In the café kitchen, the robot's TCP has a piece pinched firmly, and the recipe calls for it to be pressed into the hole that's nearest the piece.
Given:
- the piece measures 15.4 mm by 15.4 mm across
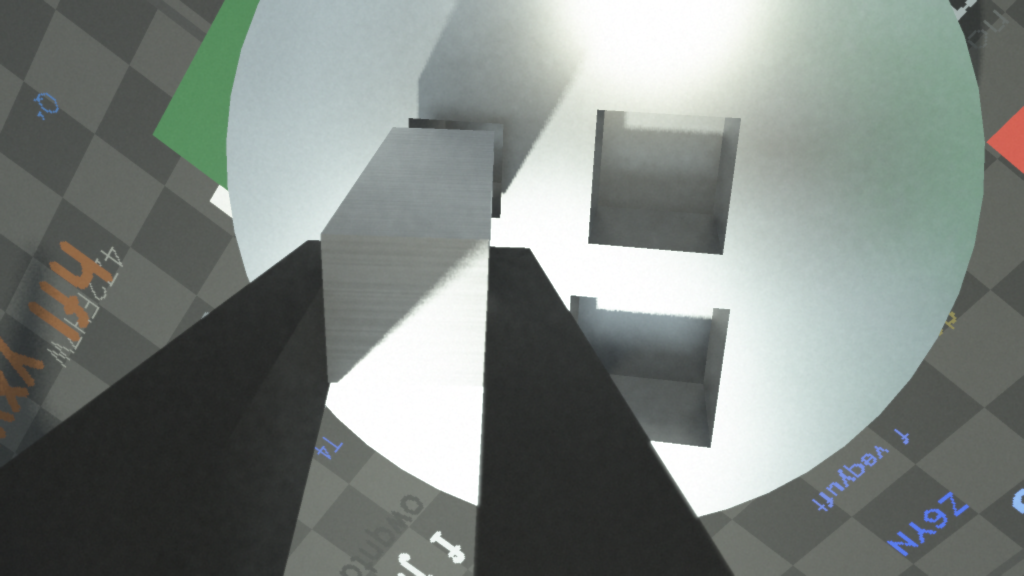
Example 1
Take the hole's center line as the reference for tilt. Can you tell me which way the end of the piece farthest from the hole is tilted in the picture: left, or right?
Right
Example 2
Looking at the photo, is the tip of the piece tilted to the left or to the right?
To the left.
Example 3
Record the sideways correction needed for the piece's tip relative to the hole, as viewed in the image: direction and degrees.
Right, 10°
